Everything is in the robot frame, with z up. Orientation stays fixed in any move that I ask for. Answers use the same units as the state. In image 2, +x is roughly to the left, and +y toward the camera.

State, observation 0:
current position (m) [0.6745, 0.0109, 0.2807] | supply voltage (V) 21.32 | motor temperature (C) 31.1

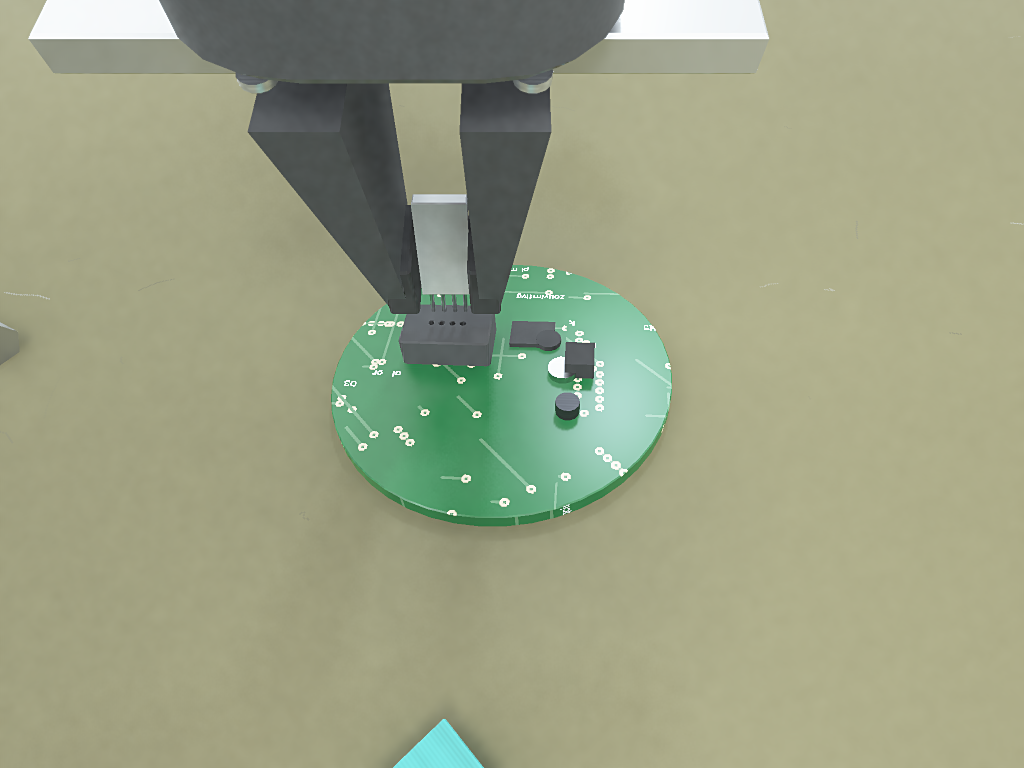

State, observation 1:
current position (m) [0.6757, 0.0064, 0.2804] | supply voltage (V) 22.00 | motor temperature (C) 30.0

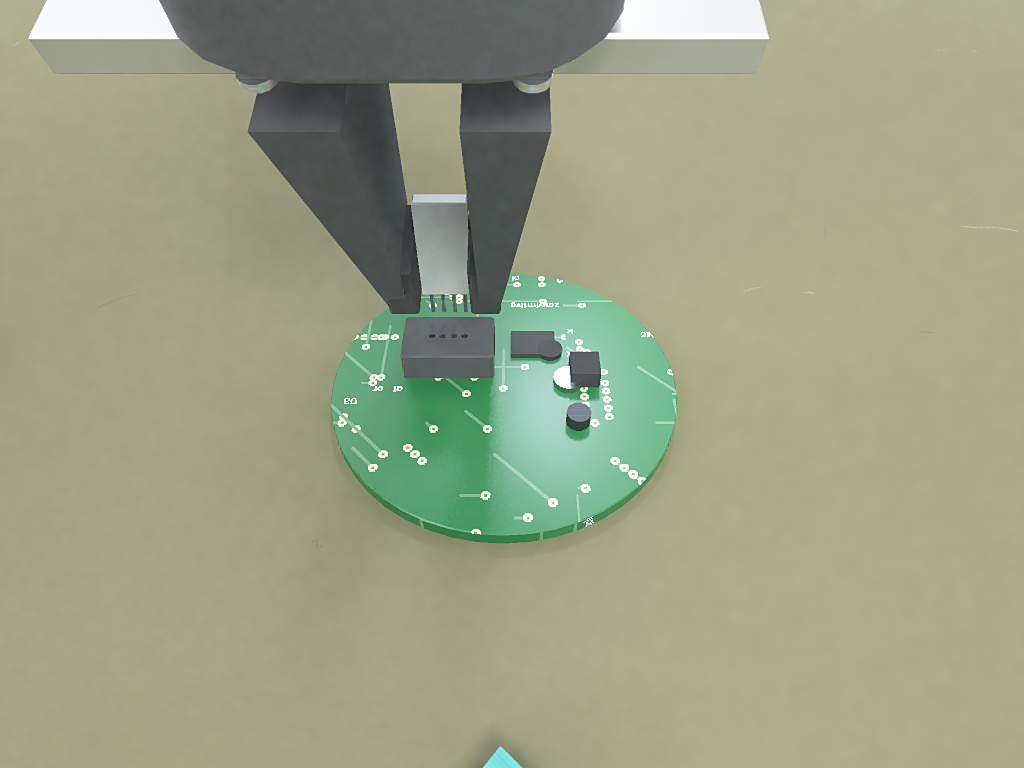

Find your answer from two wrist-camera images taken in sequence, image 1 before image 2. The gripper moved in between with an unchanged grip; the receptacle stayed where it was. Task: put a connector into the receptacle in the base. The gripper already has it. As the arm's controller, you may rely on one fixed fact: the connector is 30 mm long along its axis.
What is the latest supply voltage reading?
22.00 V
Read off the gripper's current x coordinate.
0.6757
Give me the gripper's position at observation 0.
[0.6745, 0.0109, 0.2807]
